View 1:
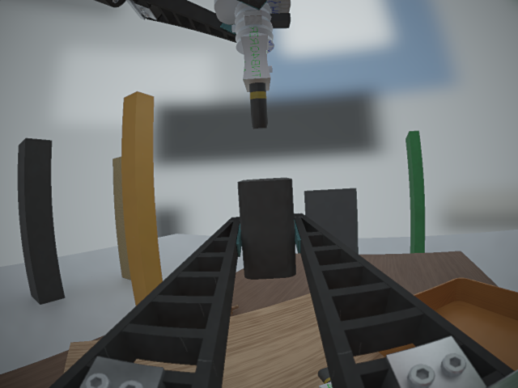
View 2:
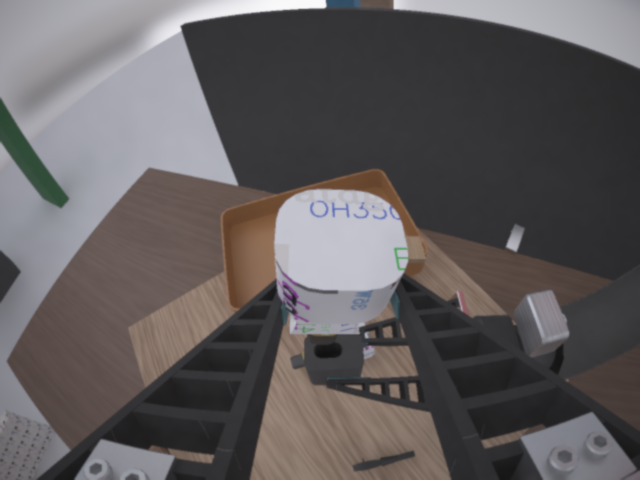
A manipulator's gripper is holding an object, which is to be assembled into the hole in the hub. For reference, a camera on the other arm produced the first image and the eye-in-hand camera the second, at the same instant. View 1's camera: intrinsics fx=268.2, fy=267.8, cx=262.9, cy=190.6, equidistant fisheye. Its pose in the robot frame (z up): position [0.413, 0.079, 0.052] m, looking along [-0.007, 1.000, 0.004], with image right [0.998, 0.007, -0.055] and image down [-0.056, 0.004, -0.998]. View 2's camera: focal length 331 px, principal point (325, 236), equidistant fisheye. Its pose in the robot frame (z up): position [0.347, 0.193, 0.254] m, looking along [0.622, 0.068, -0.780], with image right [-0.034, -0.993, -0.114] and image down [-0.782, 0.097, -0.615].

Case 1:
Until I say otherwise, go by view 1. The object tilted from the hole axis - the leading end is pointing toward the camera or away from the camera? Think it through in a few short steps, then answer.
If it were straight, the object would be seen about 99° from end-on
It's seen about 92° from end-on
Its back end leans 99 - 92 = 7° toward the camera, so its leading end points away from the camera
So: away
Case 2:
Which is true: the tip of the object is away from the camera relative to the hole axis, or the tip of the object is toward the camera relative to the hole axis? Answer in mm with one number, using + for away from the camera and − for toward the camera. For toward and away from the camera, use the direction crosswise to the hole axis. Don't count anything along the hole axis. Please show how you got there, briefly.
View 1: leading end at (260, 128), hole at (266, 179)
View 2: leading end at (321, 338), hole at (328, 350)
Let g be the gap along the axis, d the offset away from view 1's camera, and s the offset to the right in view 1
s ≈ -1.6 mm
In view 1 it looks 25.7 mm out along the axis: 1.0 g + 0.02 d = 25.7
In view 2 it looks -3.0 mm across the axis (right is positive): -1.0 d + 0.07 s = -3.0
Solving: g = 25.6 mm, d = 2.9 mm
So: 2.9
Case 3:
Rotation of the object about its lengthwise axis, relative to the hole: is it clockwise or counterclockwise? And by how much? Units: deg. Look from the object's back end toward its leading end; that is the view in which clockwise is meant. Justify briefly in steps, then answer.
Across its leading end, its midline runs from (253, 129) to (266, 128)
Matched to the hole, that would run from (253, 129) to (266, 128)
So it's rolled about 0°
So: 0°
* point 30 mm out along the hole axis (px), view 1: (262, 119)
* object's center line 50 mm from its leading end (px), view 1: (254, 36)
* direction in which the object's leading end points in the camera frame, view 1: [0.06, 0.98, 0.19]
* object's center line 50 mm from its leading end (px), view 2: (329, 295)
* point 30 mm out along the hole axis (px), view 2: (326, 332)
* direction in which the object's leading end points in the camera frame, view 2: [-0.08, 0.62, 0.78]
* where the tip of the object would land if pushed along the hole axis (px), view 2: (323, 352)
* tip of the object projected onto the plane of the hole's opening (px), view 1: (263, 179)
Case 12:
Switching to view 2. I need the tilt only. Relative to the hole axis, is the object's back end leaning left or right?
right
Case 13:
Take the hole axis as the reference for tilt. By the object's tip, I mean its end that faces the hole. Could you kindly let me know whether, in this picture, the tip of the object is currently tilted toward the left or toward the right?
The tip is tilted toward the left.
